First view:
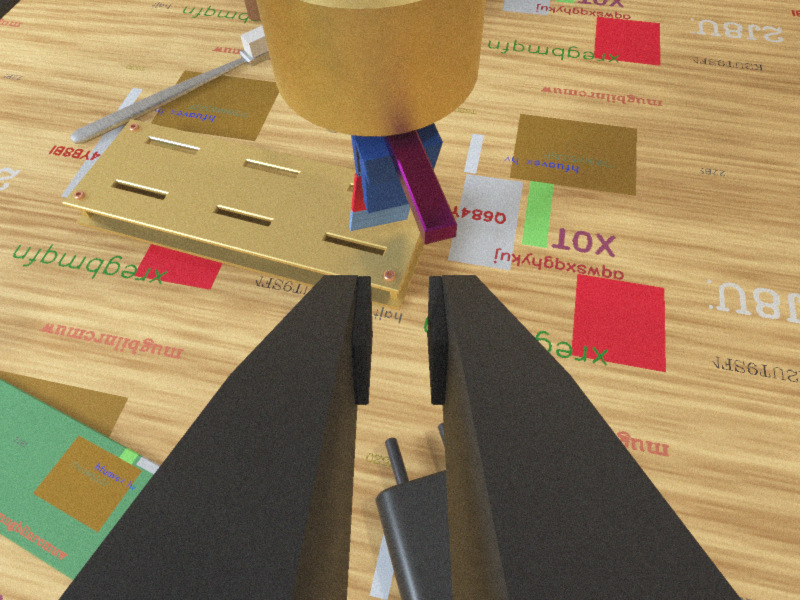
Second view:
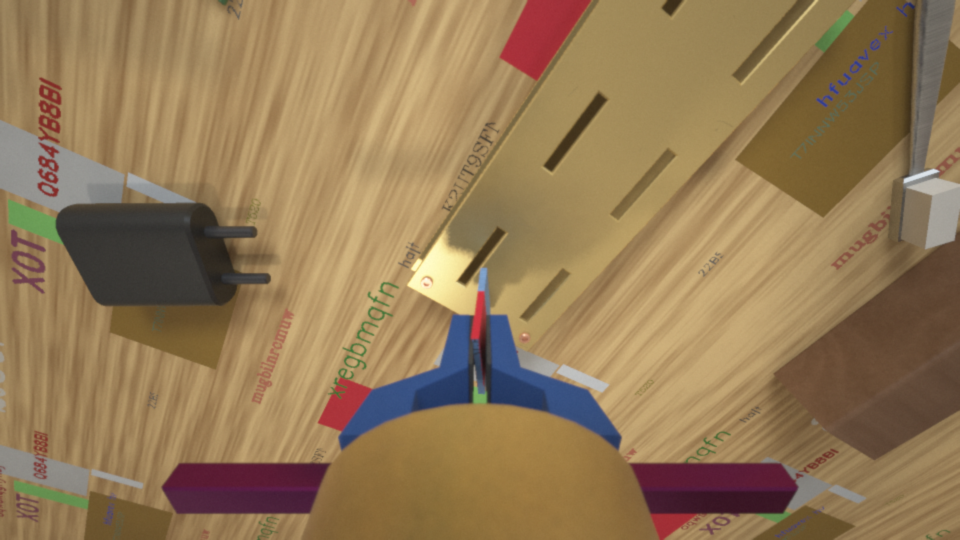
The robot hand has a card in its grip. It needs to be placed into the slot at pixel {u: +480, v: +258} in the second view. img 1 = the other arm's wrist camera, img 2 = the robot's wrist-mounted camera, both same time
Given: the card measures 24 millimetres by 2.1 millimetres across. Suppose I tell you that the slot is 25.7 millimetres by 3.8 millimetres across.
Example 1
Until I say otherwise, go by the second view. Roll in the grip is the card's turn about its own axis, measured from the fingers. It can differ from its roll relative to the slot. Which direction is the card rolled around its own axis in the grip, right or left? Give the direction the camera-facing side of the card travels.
Left

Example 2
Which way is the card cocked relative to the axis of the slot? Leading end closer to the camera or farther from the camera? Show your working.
Leading end at (486, 295)
30 mm back along its center line: (479, 362)
If it were straight, that would be at (487, 351)
The difference has a component of 11.7 px farther from the camera
At about 2.74 px/mm, that's 11.7 / 2.74 = 4.3 mm
Its back end leans asin(4.3 / 30) = 8° that way, so its leading end points closer to the camera
So: Closer

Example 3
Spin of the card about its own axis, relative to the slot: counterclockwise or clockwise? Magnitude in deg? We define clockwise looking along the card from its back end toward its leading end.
Counterclockwise, 38°

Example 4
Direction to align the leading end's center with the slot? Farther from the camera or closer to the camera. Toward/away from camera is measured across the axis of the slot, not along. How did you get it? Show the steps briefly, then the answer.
The second view: leading end at (486, 295), slot at (480, 258)
The first view: leading end at (378, 223), slot at (354, 243)
Let g be the gap along the axis, d the offset away from the second view's camera, and s the offset to the right in the second view
s ≈ 1.7 mm
In the second view it looks 12.9 mm out along the axis: 0.45 g + 0.9 d - 0.01 s = 12.9
In the first view it looks 6.6 mm out along the axis: 0.61 g + 0.11 d + 0.78 s = 6.6
Solving: g = 6.7 mm, d = 11.0 mm
So: Closer

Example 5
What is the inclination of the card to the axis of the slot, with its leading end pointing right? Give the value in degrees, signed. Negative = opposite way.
5

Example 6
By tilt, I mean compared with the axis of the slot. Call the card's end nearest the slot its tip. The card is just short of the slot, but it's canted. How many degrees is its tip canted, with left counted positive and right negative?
-5°

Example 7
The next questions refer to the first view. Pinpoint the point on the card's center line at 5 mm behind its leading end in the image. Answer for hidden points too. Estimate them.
(379, 215)

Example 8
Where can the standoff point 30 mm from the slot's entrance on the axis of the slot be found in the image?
(346, 193)

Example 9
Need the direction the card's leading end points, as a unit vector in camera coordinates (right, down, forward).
[-0.14, 0.49, 0.86]

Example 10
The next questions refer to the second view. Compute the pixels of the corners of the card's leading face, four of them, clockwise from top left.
(480, 267), (487, 267), (491, 320), (485, 320)

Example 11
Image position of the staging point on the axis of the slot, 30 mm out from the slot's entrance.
(481, 305)

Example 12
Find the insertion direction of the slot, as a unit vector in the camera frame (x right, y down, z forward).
[0.00, -0.47, 0.88]

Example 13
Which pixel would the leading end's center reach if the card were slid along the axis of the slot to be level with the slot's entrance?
(486, 285)

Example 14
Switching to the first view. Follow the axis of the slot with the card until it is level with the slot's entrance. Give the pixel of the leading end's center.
(379, 233)
